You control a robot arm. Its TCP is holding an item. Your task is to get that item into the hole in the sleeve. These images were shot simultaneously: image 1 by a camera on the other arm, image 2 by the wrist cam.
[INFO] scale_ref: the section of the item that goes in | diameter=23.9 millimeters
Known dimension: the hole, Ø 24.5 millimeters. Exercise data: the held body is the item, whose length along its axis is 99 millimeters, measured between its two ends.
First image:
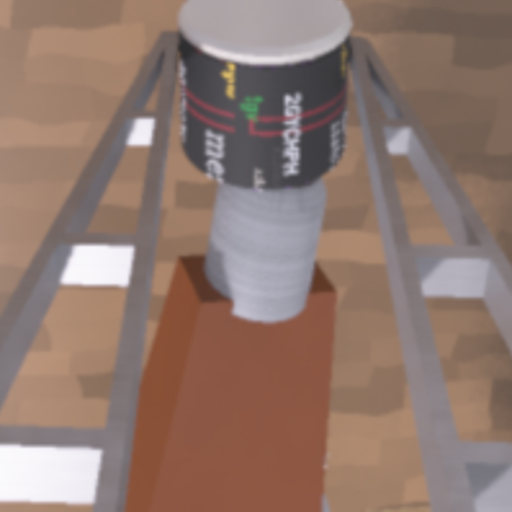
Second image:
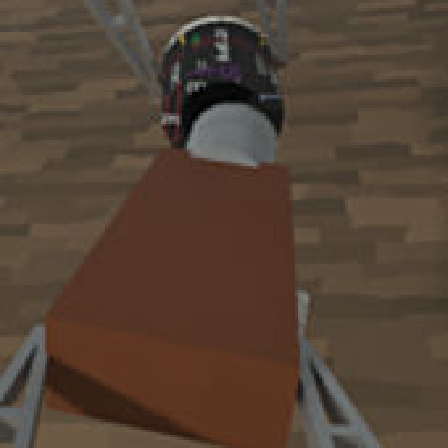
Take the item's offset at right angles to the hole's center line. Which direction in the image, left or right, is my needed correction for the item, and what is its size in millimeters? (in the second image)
Left, 3.3 mm
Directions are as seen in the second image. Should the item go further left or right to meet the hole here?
left
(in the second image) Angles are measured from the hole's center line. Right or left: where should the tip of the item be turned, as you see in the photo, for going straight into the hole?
left
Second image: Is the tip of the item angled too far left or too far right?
Too far right
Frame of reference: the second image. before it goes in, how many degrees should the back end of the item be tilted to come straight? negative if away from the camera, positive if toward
-6°
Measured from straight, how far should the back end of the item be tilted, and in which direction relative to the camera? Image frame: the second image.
6°, away from the camera
